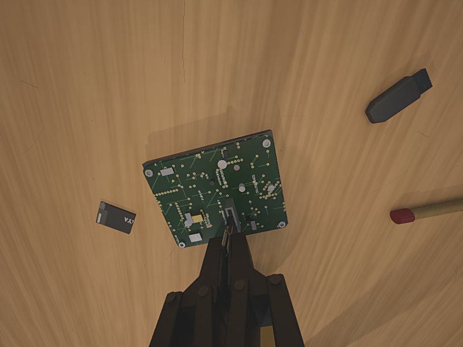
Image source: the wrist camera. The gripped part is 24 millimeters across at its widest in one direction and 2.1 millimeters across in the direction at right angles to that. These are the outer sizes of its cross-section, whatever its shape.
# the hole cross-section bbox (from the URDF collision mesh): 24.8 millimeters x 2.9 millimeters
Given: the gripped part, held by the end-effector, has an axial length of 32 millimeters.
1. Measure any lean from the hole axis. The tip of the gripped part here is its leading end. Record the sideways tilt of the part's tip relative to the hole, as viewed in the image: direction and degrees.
Right, 6°
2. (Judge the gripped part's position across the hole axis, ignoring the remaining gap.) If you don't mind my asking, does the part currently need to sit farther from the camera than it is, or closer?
closer
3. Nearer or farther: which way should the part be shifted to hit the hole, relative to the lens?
Nearer
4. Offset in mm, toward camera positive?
-1.9 mm
